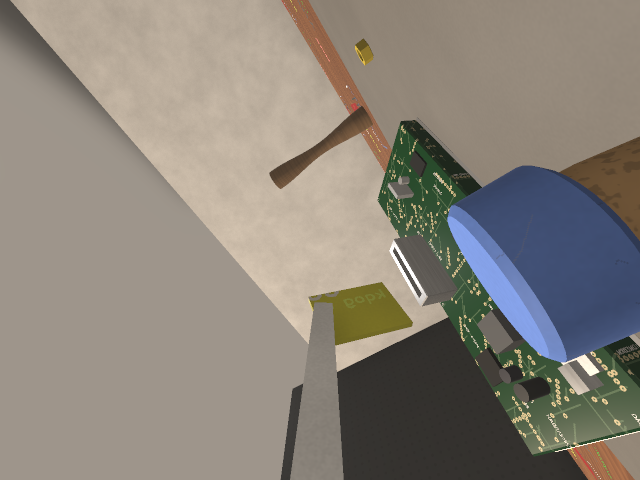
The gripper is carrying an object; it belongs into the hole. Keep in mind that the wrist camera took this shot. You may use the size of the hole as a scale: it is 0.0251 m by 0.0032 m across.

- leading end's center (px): [396, 302]
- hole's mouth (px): [406, 271]
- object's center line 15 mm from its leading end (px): [360, 310]
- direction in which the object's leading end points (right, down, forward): [0.96, -0.15, 0.25]
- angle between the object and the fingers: 72 degrees
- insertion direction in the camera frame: [0.96, -0.15, 0.25]
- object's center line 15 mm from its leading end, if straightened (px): [360, 310]
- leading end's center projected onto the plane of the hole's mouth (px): [421, 296]
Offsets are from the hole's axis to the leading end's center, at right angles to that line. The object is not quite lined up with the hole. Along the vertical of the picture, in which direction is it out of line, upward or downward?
Downward
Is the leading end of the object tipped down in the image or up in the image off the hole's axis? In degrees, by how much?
0 degrees
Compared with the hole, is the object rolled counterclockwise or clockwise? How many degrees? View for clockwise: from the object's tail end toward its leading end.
18 degrees counterclockwise
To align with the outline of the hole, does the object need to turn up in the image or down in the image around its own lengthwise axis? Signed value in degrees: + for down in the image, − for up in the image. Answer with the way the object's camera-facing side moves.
18
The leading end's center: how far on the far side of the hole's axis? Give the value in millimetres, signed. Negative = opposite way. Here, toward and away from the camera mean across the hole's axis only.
-7
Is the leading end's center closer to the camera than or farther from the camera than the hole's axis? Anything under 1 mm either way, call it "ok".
closer
